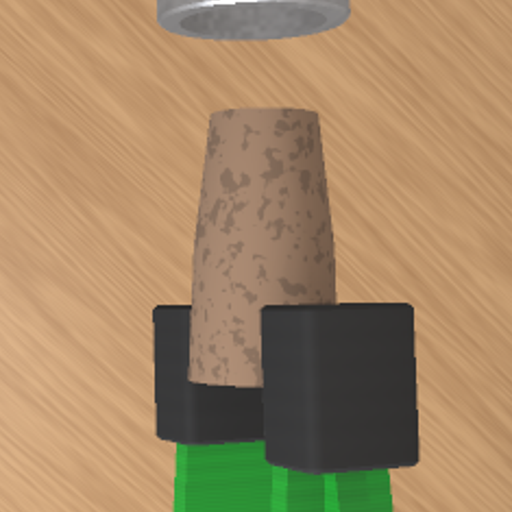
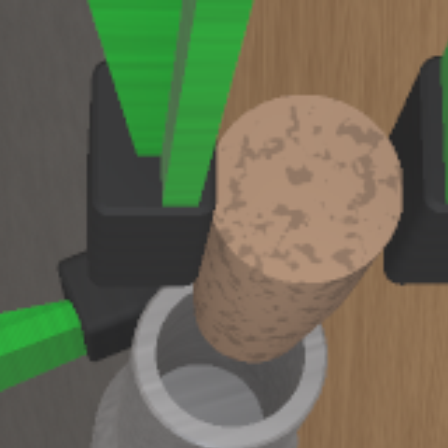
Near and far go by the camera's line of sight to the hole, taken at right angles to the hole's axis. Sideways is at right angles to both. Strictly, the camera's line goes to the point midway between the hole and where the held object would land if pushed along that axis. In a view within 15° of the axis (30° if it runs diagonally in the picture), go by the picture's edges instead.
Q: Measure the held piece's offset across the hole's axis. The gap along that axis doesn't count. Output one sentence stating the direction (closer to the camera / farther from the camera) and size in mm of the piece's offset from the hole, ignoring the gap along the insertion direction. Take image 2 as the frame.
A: The piece is 2.2 mm farther from the camera.

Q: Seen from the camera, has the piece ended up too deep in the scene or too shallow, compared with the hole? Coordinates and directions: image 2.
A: Too deep
